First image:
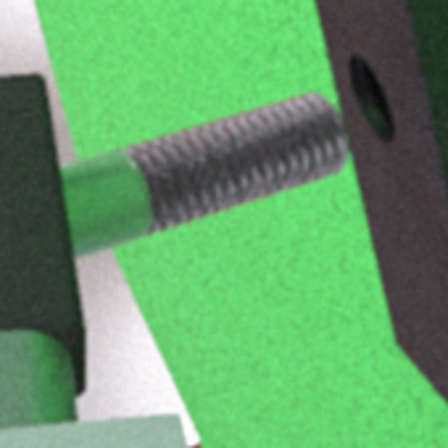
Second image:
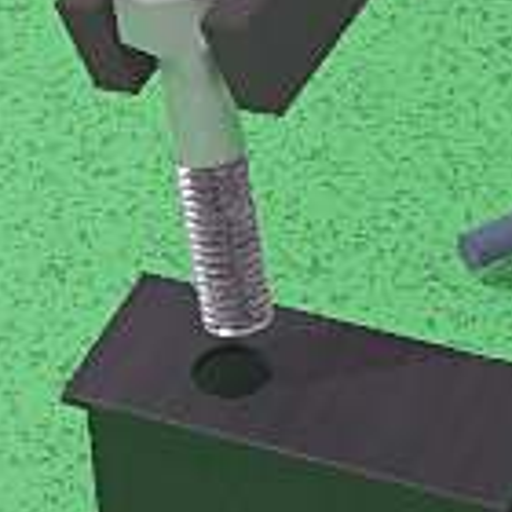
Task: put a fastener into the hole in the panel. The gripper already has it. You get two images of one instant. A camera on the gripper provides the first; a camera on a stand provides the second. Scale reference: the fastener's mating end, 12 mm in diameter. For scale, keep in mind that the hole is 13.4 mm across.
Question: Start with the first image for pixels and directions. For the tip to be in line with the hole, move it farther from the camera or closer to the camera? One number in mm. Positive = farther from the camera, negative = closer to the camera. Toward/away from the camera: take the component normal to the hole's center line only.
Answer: 2
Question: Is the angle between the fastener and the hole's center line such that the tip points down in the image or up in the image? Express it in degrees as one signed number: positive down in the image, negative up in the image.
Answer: 4.0
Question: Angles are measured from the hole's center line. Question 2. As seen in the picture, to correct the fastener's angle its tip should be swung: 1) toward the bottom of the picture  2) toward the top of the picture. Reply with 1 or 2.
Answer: 2
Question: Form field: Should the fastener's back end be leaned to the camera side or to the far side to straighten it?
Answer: The back end should be leaned 15.9° to the far side.
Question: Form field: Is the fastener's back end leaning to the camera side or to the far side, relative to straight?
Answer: The back end leans 15.9° to the camera side.
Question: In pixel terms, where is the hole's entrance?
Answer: (371, 98)
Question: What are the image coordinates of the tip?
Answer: (324, 132)
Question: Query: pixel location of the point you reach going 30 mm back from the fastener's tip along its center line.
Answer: (131, 192)
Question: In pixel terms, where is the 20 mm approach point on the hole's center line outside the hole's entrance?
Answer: (241, 150)
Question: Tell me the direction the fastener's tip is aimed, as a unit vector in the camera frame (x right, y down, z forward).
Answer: [0.88, -0.20, 0.43]
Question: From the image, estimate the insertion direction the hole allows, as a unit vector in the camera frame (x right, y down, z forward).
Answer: [0.92, -0.34, 0.18]
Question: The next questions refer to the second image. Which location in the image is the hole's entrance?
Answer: (232, 370)
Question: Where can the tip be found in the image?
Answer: (238, 321)
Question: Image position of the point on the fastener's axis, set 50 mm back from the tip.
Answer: (190, 39)
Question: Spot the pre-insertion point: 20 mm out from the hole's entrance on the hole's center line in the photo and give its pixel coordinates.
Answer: (225, 279)
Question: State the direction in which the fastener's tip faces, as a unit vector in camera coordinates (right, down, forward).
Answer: [0.14, 0.87, 0.48]
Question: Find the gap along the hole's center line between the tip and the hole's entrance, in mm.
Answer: 9 mm
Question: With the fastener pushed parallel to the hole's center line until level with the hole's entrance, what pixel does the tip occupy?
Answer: (241, 360)
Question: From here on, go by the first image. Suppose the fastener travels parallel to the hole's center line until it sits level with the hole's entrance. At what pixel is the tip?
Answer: (380, 109)
